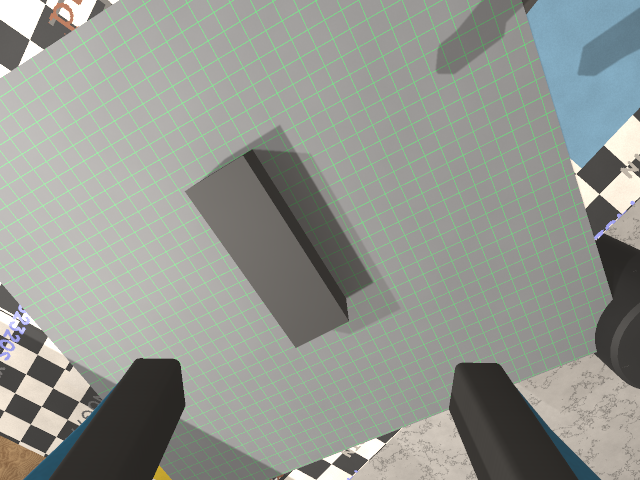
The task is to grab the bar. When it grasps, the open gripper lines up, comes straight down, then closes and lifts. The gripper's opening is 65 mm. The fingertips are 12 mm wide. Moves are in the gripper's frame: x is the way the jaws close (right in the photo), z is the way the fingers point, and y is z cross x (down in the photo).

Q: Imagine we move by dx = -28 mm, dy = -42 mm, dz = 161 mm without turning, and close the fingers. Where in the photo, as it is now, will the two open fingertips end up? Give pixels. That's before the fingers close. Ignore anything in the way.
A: (218, 141) and (328, 143)

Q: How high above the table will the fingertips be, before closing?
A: 18 mm

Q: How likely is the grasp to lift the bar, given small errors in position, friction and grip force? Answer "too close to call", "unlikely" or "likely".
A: unlikely
